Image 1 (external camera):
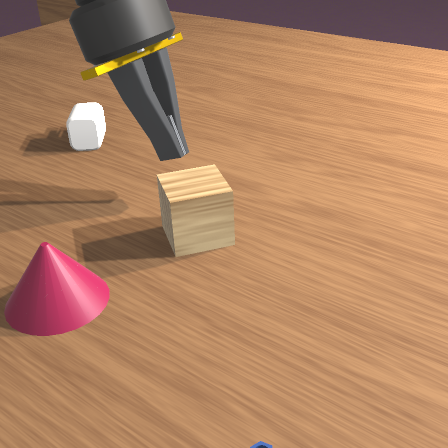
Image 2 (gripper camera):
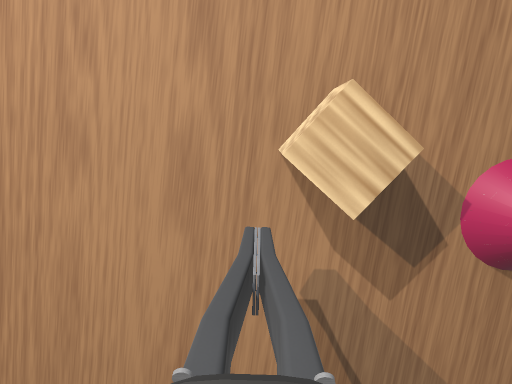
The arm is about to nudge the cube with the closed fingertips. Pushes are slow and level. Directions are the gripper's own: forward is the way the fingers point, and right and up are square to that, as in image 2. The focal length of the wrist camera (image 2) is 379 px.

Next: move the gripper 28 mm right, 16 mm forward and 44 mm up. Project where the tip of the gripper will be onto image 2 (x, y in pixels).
(325, 144)

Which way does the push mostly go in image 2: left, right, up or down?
up

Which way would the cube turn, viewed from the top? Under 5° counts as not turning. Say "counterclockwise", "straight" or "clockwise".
clockwise

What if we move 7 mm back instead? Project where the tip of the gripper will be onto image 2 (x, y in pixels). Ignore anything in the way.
(256, 256)
